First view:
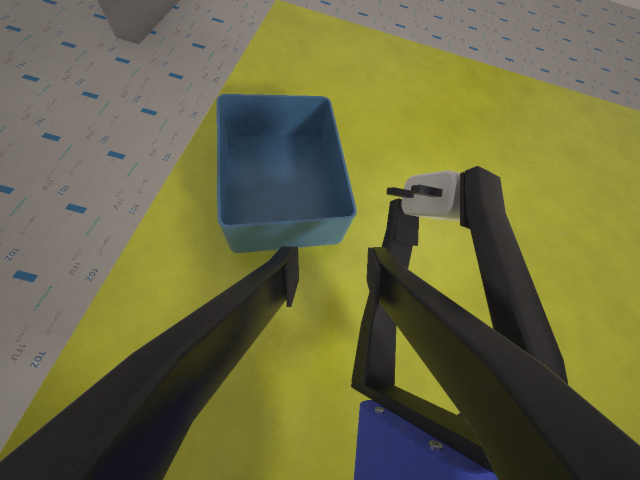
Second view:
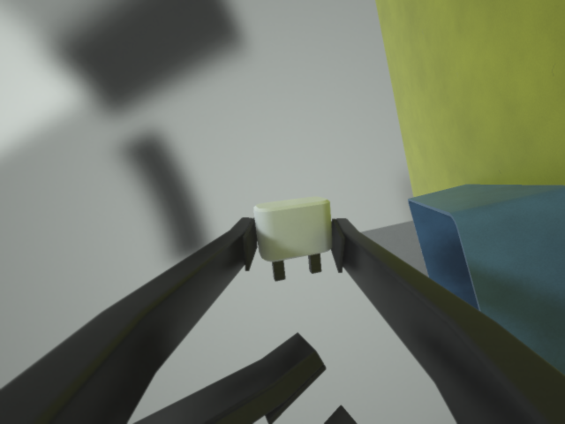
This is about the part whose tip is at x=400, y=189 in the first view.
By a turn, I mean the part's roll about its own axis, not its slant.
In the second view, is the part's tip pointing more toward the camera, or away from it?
Away
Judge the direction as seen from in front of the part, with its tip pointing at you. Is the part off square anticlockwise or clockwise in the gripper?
Clockwise
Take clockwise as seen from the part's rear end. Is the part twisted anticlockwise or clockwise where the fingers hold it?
Anticlockwise
